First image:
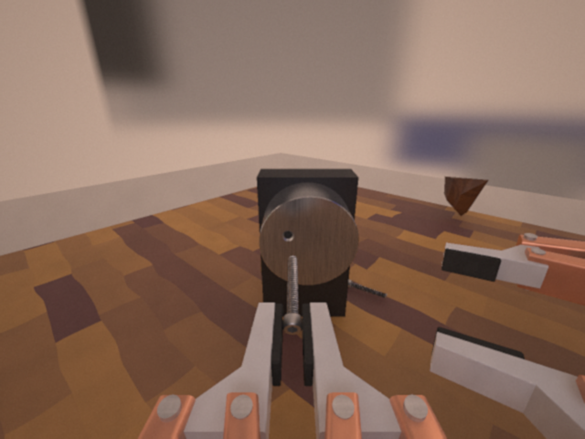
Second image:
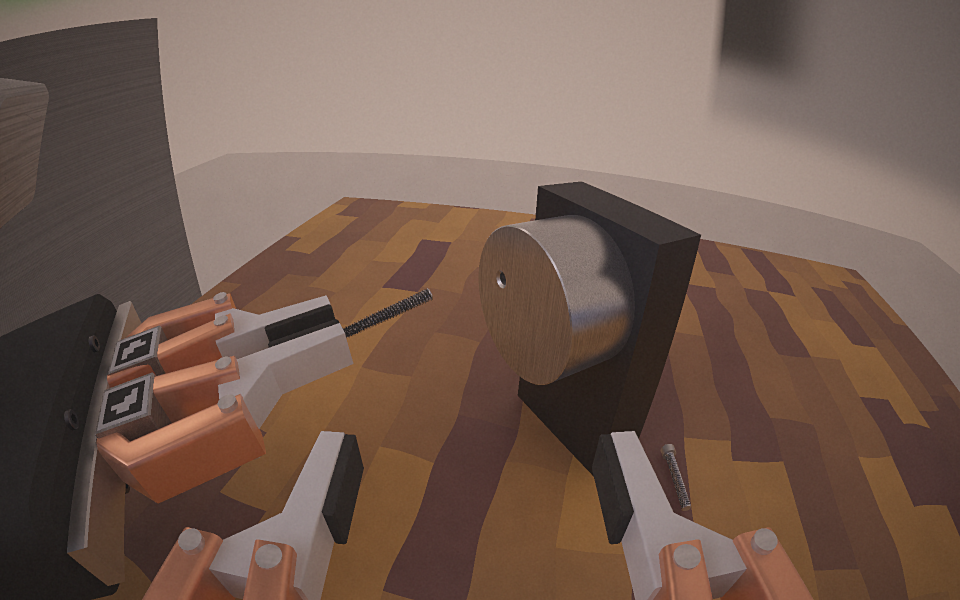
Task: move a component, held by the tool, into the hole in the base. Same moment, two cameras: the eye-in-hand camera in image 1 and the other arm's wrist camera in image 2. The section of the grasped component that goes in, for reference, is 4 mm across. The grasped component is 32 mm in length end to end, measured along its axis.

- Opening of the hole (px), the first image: (288, 235)
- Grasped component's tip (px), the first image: (292, 258)
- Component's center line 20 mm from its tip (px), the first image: (292, 298)
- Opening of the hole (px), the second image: (501, 279)
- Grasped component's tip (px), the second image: (430, 293)
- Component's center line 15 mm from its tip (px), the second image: (383, 315)
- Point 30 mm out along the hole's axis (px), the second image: (415, 300)
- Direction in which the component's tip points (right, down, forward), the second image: [0.86, -0.41, 0.31]
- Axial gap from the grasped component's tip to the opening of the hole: 26.1 mm
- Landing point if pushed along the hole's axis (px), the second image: (505, 275)
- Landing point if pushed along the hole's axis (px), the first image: (292, 231)
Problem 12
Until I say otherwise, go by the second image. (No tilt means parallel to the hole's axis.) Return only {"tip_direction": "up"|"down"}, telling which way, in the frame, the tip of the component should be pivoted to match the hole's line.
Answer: {"tip_direction": "down"}
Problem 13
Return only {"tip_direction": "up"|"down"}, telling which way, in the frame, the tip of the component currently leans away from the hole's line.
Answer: {"tip_direction": "up"}
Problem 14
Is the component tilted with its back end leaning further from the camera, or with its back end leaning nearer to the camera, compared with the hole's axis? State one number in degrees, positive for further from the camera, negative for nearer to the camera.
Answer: +7
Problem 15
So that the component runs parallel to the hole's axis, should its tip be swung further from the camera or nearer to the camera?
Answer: Further
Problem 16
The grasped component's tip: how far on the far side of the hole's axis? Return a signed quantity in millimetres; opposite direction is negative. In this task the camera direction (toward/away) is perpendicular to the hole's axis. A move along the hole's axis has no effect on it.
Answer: -3.3
